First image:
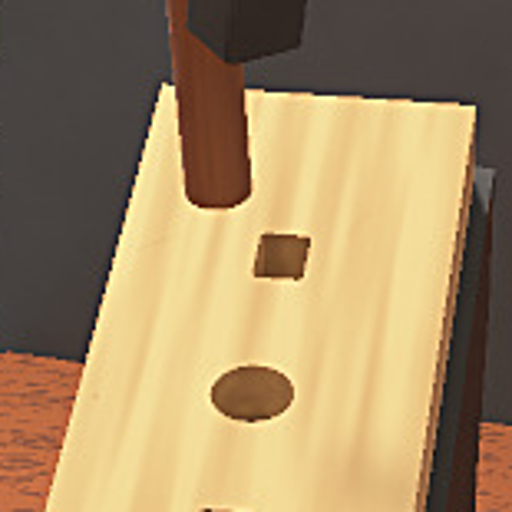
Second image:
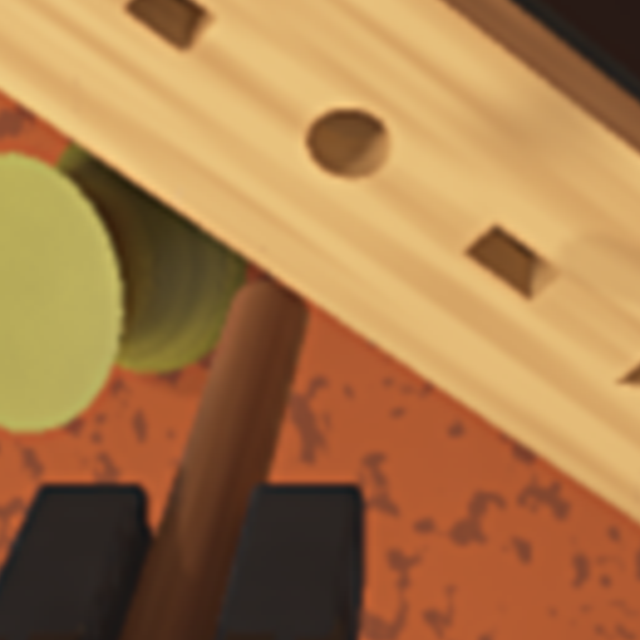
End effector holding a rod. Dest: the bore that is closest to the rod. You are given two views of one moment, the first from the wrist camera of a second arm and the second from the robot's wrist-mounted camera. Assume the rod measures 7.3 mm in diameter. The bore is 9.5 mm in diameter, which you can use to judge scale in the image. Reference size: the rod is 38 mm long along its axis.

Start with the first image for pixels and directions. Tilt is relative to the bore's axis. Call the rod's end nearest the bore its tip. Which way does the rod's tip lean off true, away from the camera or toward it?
Toward
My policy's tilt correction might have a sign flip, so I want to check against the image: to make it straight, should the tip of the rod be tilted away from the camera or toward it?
The tip should be tilted away from the camera.
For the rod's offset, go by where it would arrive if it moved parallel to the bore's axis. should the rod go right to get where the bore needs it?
yes
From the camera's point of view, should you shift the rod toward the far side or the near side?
The near side
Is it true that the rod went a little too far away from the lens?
Yes
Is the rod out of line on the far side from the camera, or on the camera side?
On the far side from the camera, 3.9 mm.
